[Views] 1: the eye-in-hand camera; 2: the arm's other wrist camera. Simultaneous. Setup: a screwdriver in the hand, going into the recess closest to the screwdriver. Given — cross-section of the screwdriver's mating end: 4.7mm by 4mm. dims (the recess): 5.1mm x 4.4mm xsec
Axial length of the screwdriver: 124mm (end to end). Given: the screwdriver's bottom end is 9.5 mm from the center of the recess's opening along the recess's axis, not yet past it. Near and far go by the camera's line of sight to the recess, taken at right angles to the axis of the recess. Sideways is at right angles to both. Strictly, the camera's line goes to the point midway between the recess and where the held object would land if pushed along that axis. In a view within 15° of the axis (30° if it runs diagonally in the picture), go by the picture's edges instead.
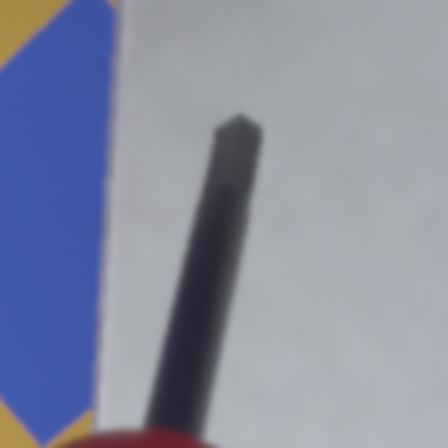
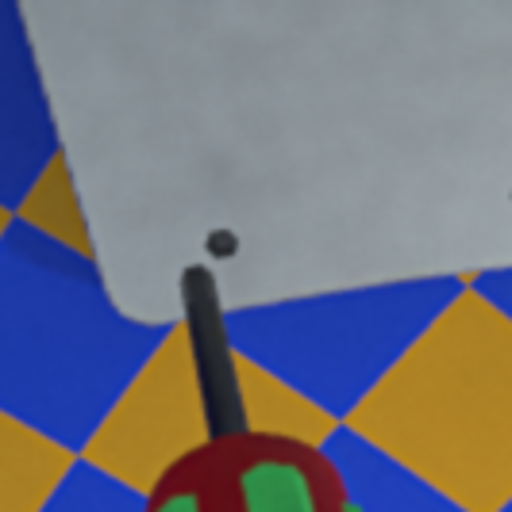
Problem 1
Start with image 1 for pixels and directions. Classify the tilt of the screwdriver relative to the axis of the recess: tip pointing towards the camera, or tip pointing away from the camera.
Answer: towards
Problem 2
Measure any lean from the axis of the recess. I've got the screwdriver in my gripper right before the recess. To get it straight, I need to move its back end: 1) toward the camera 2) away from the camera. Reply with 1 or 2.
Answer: 1
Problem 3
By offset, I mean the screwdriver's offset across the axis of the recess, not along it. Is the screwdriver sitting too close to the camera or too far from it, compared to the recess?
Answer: Too close
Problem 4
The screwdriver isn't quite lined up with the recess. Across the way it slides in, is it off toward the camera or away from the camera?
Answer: toward
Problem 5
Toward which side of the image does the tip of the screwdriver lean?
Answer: Right
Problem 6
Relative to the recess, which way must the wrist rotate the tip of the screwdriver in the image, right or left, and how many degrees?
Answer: Left, 14 degrees
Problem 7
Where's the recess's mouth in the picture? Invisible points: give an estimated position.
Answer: (237, 143)
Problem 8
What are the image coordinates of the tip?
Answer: (237, 148)
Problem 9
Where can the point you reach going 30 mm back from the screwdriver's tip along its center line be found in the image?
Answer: (189, 362)
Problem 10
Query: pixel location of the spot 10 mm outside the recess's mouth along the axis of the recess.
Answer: (249, 188)
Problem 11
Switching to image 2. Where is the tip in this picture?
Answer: (195, 277)
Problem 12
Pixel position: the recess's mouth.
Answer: (222, 243)
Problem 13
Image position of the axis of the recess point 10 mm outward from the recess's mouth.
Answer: (214, 265)
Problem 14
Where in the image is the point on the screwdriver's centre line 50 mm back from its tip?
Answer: (242, 496)
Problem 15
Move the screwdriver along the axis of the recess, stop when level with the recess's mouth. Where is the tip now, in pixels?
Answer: (203, 256)
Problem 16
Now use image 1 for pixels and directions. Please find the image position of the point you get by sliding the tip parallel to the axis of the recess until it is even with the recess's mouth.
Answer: (226, 106)
